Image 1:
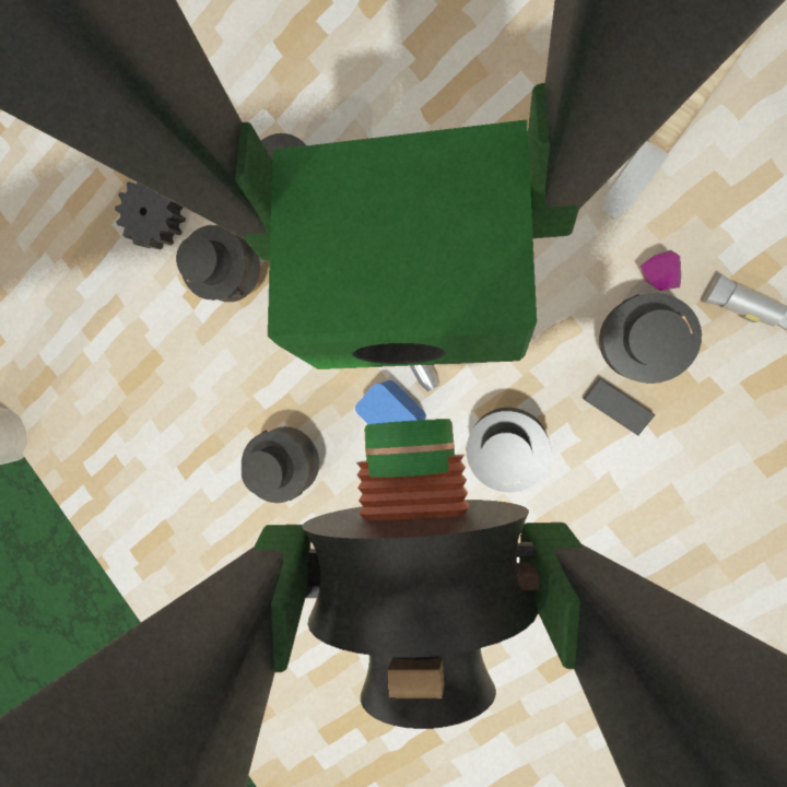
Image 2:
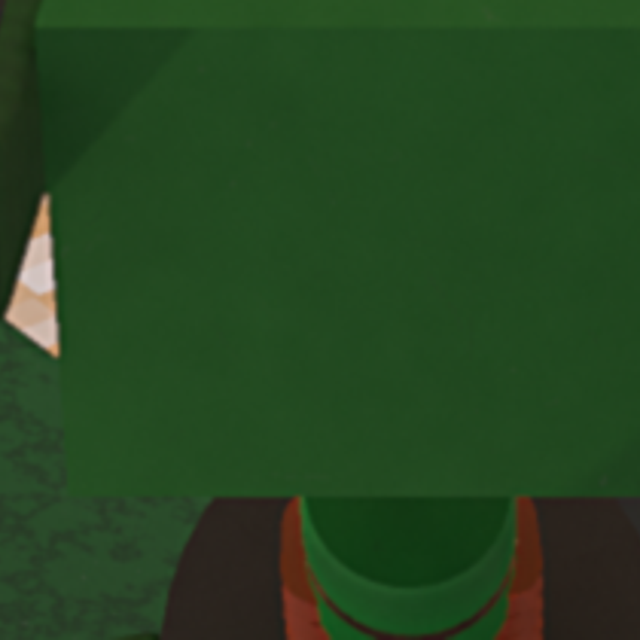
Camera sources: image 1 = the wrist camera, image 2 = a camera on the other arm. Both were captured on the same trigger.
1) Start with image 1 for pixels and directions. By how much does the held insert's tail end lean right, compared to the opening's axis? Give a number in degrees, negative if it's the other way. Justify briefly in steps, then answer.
Tip at [407, 421]
50 mm back along its center line: [425, 659]
If it were straight, that would be at [410, 666]
The difference has a component of 15.2 px right
At about 4.84 px/mm, that's 15.2 / 4.84 = 3.1 mm
Its tail end leans asin(3.1 / 50) = 4° that way, so its tip points left
Answer: 4
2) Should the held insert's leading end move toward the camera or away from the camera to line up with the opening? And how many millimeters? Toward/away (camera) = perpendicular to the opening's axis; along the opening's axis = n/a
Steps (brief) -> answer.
Image 1: tip at [407, 421], opening at [399, 354]
Image 2: tip at [407, 480], opening at [388, 347]
Let g be the gap along the axis, d the offset away from image 1's camera, and s the offset to the right in image 1
s ≈ 1.8 mm
In image 1 it looks 14.6 mm out along the axis: 0.97 g + 0.22 d = 14.6
In image 2 it looks 10.3 mm out along the axis: 0.69 g - 0.71 d - 0.14 s = 10.3
Solving: g = 15.1 mm, d = -0.2 mm
Answer: Away, 0.2 mm
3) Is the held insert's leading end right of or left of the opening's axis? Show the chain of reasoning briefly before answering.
Tip at [407, 421], opening at [399, 354]
Gap along the axis ≈ 15.1 mm
Pushed straight in, it lands at [407, 354]
Its miss has a component of 8.0 px right
Scale that way ≈ 4.5 px/mm
Offset = 8.0 / 4.5 = 1.8 mm
Answer: Right
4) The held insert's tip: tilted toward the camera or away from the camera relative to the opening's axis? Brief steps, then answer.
Tip at [407, 421]
50 mm back along its center line: [425, 659]
If it were straight, that would be at [410, 666]
The difference has a component of 6.2 px away from the camera
At about 1.77 px/mm, that's 6.2 / 1.77 = 3.5 mm
Its tail end leans asin(3.5 / 50) = 4° that way, so its tip points toward the camera
Answer: Toward
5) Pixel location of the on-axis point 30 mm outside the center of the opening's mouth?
[400, 491]
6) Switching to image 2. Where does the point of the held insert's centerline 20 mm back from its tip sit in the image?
[414, 627]
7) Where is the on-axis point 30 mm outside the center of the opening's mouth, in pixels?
[385, 606]
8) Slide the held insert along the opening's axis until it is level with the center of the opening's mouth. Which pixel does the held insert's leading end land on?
[409, 346]
